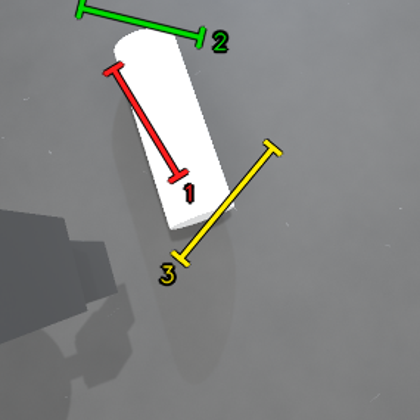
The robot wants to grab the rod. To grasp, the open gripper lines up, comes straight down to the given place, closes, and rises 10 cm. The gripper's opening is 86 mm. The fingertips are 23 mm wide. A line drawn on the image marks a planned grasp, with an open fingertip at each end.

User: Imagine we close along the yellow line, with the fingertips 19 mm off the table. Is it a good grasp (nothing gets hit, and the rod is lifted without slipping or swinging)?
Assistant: No.
